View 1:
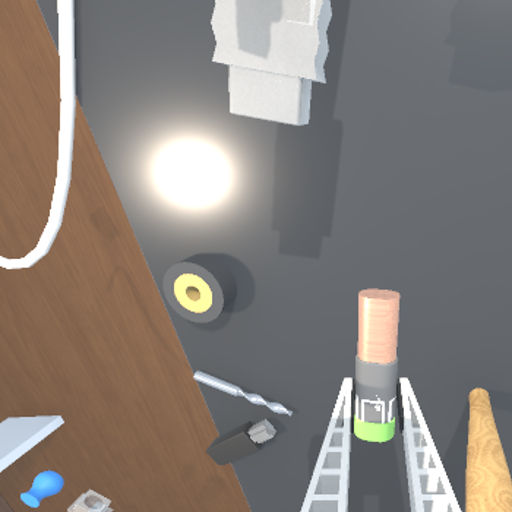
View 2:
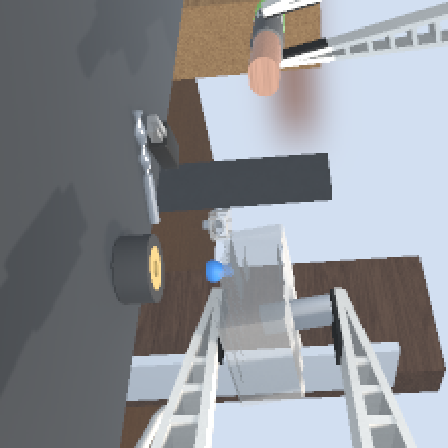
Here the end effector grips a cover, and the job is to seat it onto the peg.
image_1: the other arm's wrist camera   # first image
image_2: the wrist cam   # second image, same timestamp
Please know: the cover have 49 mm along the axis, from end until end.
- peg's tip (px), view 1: (379, 294)
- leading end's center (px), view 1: (271, 118)
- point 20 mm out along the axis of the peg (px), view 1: (381, 234)
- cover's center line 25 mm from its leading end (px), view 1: (274, 13)
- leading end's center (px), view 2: (262, 254)
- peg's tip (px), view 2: (263, 77)
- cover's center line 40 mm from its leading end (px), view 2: (262, 340)
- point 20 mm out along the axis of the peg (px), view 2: (261, 104)
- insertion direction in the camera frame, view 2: [0.04, -0.65, 0.76]
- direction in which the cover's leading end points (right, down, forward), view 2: [0.00, -0.53, 0.85]
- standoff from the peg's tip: 52 mm
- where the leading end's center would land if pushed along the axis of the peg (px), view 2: (269, 164)
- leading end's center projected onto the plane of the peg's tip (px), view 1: (283, 285)
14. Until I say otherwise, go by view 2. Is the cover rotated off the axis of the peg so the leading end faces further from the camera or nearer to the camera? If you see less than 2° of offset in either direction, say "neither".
further
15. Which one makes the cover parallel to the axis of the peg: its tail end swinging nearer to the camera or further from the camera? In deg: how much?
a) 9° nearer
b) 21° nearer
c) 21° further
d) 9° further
d
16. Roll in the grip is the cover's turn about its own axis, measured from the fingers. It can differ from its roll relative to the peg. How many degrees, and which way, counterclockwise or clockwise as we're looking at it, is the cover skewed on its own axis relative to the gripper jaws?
12 degrees counterclockwise
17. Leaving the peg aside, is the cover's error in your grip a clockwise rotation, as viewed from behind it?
No
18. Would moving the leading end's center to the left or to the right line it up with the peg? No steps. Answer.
left
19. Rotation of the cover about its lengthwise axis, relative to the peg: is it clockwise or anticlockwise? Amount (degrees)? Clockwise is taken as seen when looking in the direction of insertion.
anticlockwise, 8°
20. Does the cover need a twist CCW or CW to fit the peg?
It needs an 8° twist CW.
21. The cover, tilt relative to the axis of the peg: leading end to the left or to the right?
left
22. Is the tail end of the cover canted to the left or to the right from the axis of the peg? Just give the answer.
right
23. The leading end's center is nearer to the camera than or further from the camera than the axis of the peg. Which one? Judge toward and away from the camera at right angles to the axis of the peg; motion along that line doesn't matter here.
further
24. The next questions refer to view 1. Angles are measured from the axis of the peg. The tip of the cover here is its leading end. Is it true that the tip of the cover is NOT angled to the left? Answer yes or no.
no
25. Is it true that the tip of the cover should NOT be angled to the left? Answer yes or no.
yes
